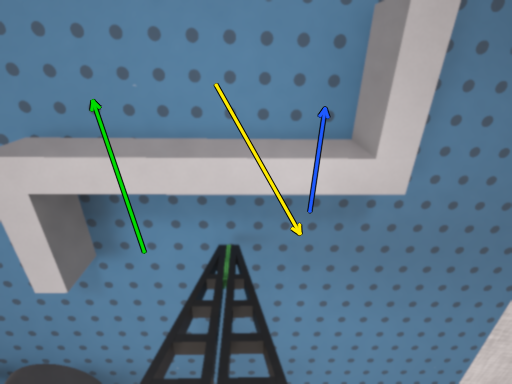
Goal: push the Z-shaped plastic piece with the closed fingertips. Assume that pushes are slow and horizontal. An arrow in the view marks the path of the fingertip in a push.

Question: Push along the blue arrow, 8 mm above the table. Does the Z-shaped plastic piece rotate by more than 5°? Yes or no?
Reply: Yes
